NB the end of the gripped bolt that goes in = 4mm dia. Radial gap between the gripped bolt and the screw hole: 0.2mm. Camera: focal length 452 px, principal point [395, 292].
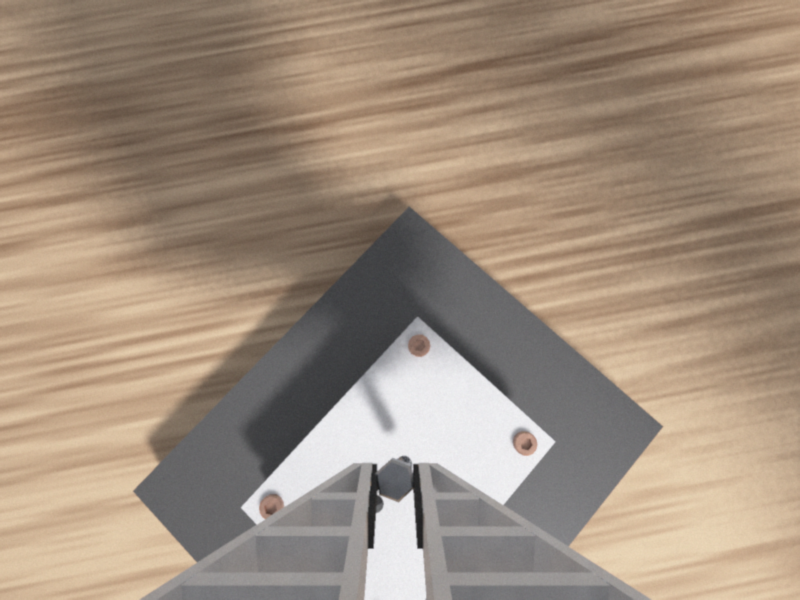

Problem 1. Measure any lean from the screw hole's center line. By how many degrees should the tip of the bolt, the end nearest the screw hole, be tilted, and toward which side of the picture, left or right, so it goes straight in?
4° to the left
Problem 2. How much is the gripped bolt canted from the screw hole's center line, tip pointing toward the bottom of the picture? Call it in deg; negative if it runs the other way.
4
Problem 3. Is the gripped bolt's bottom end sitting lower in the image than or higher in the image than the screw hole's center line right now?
Higher
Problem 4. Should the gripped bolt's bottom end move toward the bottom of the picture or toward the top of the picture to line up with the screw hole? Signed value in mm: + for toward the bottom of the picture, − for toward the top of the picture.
11.0
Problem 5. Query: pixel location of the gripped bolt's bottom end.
[404, 464]
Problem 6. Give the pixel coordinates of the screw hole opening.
[374, 503]
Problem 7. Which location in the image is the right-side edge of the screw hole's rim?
[383, 503]
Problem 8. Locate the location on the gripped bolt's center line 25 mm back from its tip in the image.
[394, 480]
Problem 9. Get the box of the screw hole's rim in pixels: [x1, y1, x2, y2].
[366, 494, 383, 513]
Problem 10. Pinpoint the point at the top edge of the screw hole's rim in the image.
[375, 494]
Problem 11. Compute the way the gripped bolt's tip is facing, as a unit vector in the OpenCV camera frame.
[0.08, 0.26, 0.96]
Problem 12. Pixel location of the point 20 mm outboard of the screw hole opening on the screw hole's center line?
[369, 530]
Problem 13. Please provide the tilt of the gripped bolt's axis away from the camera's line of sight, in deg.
7°
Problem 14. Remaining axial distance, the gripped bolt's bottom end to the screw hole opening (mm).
Unclear from nearly end-on: roughly 7 to 20 mm. A side view would help.
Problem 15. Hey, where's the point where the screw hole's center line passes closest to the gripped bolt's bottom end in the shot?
[372, 516]
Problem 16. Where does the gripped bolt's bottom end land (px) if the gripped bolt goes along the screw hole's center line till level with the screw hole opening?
[403, 456]
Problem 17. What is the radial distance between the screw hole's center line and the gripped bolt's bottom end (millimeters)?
13.1 mm
